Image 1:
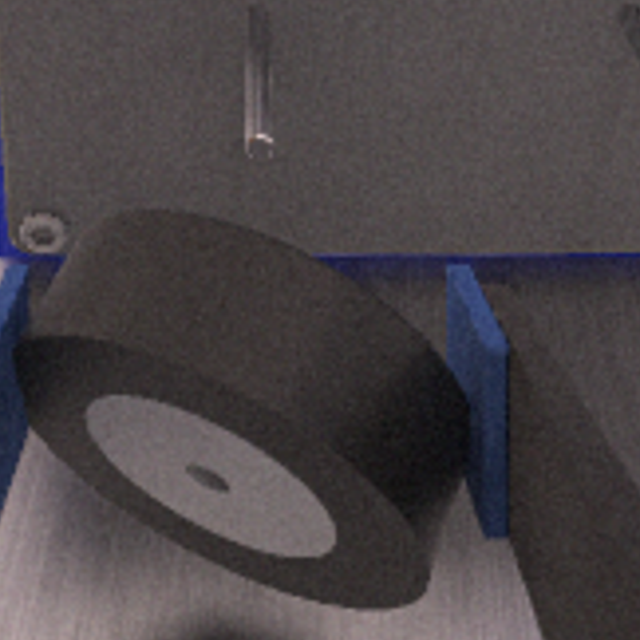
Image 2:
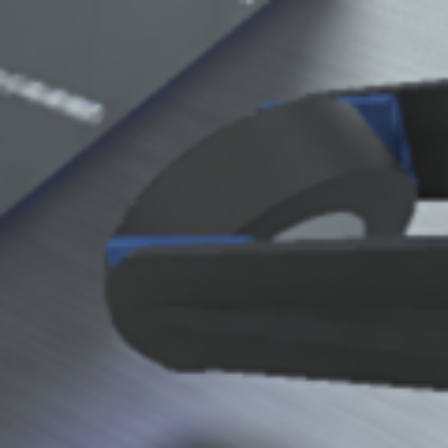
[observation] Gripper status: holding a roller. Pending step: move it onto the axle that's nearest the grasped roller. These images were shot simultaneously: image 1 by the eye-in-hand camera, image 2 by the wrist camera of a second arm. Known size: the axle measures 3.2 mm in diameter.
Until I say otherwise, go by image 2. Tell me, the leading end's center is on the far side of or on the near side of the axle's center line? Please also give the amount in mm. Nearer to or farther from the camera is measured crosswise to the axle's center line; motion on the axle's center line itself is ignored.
far side, 4.3 mm
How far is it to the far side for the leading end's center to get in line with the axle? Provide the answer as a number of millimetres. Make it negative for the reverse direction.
-4.3
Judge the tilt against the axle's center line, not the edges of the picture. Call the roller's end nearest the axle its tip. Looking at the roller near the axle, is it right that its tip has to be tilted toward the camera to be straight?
Yes
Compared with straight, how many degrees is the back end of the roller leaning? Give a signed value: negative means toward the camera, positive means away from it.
-11°
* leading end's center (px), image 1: (268, 344)
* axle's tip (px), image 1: (260, 148)
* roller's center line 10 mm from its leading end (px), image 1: (225, 438)
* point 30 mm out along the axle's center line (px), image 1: (265, 344)
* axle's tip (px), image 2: (98, 114)
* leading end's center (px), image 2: (232, 202)
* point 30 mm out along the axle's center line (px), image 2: (283, 178)
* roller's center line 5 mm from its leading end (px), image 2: (251, 227)
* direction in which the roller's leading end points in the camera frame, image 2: [-0.46, -0.75, 0.48]
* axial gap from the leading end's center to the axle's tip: 22.6 mm
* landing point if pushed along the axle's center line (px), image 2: (97, 153)
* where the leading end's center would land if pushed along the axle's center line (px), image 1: (264, 198)
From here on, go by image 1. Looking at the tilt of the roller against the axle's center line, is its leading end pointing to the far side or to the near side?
near side
